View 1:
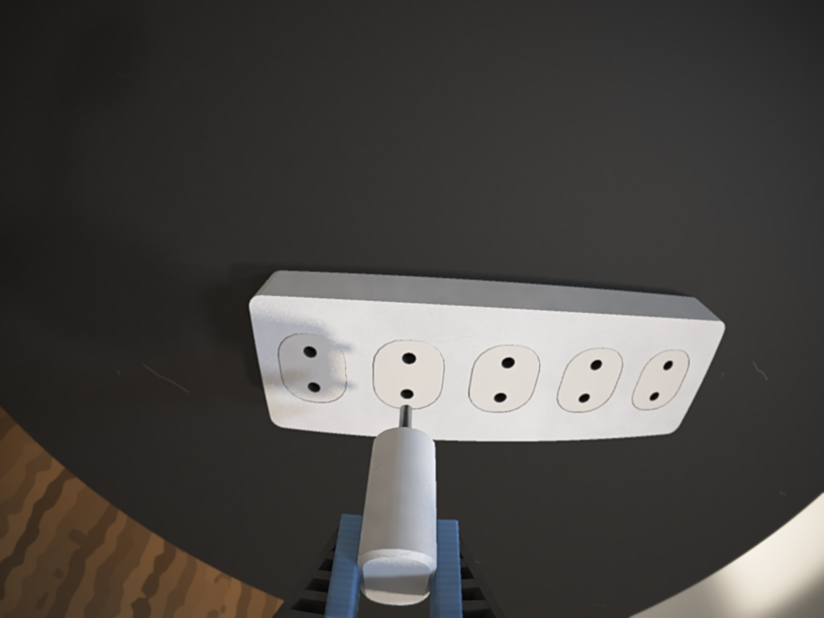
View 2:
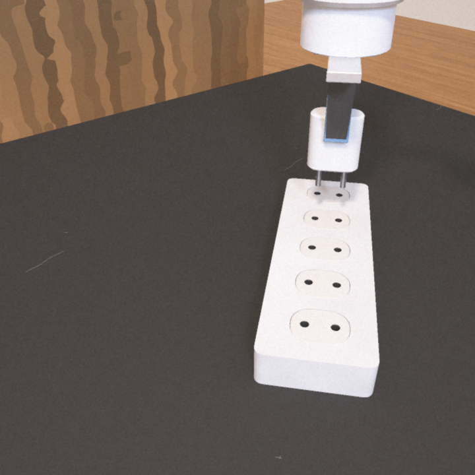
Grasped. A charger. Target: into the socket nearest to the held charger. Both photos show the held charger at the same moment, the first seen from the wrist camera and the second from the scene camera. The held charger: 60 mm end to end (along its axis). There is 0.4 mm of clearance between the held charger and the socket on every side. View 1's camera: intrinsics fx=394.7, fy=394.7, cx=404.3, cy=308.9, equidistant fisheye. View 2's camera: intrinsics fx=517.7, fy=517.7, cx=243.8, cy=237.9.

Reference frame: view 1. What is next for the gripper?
It's lined up and straight, so slide it straight in.
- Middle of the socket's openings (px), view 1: (408, 376)
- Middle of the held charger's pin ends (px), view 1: (405, 427)
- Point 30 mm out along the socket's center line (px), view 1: (405, 427)
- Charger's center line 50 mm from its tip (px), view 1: (397, 551)
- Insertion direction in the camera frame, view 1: [0.04, -0.47, 0.88]
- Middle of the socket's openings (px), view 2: (326, 219)
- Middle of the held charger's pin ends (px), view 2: (330, 186)
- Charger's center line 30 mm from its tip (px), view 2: (333, 151)
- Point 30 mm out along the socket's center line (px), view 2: (330, 186)
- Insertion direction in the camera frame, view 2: [0.00, 0.82, 0.57]
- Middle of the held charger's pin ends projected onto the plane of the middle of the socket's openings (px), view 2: (326, 219)
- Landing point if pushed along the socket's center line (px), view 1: (408, 376)
